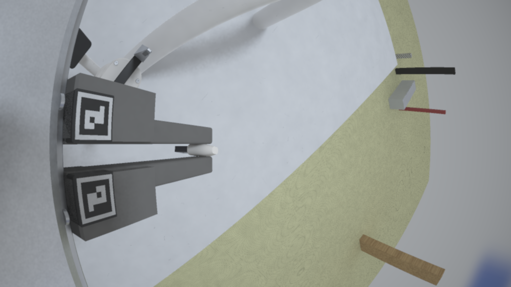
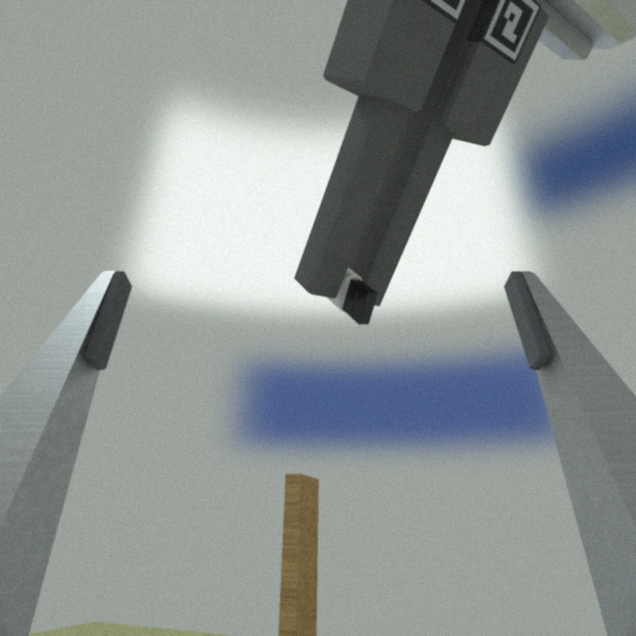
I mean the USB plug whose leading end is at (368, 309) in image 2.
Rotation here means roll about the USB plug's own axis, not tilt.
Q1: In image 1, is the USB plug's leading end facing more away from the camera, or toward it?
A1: Away

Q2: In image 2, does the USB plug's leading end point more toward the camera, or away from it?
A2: Toward

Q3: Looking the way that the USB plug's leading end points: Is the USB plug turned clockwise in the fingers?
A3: Yes

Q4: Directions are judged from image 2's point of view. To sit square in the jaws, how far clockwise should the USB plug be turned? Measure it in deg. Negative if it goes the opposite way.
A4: +8
